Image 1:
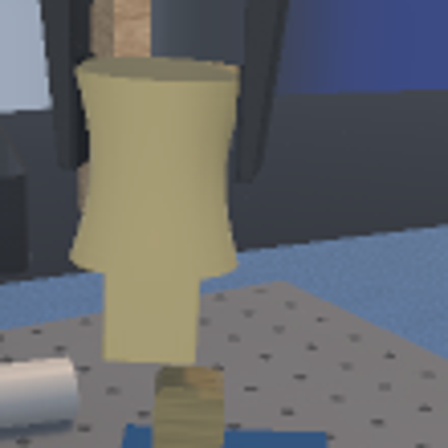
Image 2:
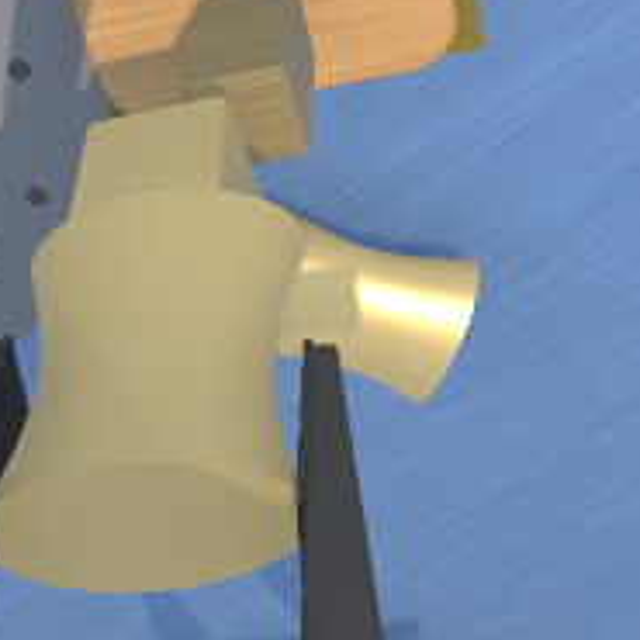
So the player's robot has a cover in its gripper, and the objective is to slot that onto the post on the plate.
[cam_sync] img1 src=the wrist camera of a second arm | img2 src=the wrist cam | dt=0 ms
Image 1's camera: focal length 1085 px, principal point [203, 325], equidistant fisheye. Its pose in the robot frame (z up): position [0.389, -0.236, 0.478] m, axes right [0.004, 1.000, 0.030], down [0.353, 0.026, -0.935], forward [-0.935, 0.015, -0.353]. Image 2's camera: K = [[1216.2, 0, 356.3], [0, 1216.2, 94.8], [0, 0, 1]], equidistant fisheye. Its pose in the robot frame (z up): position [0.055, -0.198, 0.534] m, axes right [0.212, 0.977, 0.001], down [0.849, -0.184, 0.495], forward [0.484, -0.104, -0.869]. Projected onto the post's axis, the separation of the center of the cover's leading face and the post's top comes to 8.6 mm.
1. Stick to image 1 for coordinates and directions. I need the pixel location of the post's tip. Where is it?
[189, 377]

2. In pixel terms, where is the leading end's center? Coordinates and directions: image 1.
[150, 342]

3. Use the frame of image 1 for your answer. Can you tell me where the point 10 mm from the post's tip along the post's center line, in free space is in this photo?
[190, 339]

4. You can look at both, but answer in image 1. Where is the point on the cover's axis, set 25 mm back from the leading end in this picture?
[154, 245]

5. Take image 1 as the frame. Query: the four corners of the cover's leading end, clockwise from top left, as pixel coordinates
[108, 321], [195, 325], [195, 365], [101, 361]

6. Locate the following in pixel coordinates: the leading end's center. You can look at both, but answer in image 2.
[176, 166]

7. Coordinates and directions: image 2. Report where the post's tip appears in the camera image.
[244, 127]

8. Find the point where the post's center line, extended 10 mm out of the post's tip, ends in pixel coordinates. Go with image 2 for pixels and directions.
[238, 162]

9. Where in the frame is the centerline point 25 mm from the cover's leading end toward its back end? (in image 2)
[164, 278]

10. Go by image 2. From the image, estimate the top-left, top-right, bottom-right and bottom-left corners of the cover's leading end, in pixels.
[85, 123], [225, 92], [265, 206], [132, 232]

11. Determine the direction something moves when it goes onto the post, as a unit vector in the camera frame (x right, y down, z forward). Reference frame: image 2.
[0.00, -0.50, 0.87]

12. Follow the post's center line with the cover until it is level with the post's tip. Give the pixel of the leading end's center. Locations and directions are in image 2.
[183, 136]

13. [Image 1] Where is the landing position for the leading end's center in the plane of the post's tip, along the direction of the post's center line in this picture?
[149, 375]

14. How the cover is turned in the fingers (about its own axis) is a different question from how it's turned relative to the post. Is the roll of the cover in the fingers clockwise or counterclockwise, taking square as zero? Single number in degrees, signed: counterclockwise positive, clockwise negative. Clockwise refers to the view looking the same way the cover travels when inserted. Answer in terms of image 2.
12

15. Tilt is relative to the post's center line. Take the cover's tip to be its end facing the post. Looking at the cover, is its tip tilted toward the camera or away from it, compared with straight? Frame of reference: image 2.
toward

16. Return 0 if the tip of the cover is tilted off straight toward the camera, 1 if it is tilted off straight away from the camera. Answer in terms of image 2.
0

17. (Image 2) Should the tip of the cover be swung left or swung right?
It should be swung right.

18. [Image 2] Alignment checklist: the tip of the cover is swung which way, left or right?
left

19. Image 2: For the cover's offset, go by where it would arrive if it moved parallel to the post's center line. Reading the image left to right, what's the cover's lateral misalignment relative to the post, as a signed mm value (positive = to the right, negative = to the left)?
-9.0 mm

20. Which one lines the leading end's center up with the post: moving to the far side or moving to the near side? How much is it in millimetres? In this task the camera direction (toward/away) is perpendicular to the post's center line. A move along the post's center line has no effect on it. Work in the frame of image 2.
3.7 mm to the near side

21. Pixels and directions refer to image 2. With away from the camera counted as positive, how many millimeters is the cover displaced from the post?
3.7 mm

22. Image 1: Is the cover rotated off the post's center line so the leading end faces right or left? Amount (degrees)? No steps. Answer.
2 deg left

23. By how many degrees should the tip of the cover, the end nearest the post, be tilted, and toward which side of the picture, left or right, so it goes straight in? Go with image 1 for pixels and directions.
2° to the right
